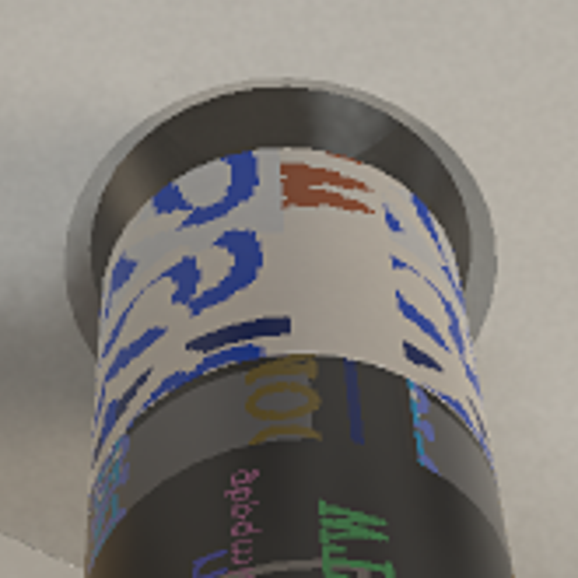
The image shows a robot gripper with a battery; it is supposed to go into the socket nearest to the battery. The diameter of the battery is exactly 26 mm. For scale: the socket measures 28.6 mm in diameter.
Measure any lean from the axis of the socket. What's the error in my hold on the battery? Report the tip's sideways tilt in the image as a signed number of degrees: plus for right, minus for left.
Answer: -2°
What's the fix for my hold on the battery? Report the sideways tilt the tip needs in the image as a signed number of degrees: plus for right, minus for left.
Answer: 2°
